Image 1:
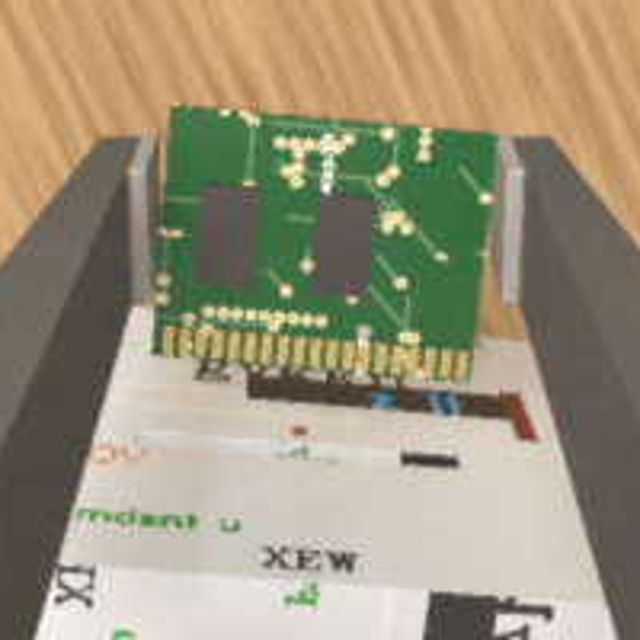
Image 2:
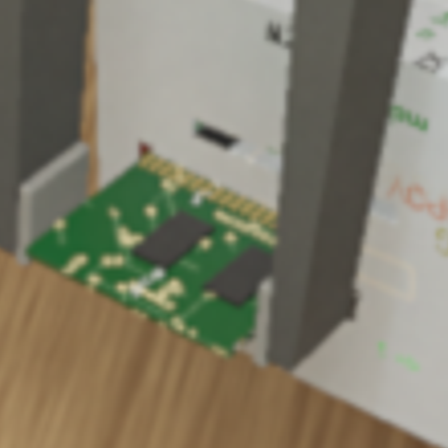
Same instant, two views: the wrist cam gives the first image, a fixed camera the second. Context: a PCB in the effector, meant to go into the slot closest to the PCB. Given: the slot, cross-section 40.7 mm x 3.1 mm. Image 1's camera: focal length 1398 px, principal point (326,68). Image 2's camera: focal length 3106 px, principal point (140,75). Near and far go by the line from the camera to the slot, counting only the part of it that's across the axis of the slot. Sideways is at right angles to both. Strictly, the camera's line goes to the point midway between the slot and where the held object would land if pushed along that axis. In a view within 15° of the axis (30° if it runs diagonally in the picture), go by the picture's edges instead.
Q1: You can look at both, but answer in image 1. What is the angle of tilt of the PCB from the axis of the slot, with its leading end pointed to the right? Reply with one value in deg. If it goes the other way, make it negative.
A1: 1

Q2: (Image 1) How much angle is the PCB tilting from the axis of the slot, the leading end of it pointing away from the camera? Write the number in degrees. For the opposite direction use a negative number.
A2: -3

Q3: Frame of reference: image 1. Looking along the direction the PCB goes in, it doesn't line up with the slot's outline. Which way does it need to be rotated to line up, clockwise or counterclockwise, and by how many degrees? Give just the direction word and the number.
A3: counterclockwise 3

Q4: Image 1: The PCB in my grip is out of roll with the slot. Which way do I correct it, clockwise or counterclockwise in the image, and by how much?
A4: Counterclockwise, by 3°.

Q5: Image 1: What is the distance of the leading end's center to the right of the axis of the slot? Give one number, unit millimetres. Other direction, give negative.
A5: 0.1

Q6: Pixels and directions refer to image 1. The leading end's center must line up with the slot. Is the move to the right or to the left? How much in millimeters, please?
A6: Left, 0.1 mm
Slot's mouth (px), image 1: (300,450)
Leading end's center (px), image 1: (310,367)
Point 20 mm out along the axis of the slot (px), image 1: (318,300)
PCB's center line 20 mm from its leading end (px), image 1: (326,210)
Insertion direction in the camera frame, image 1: [-0.11, 0.97, 0.22]
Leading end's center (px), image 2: (248,200)
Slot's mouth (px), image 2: (291,169)
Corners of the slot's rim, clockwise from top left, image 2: (191,118), (396,207), (396,223), (192,134)
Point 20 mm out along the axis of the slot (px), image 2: (213,225)
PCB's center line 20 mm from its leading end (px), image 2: (169,265)
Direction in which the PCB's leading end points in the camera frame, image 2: [0.62, -0.47, 0.63]
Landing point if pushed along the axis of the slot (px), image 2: (291,170)
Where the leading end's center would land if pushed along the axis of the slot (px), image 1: (300,449)
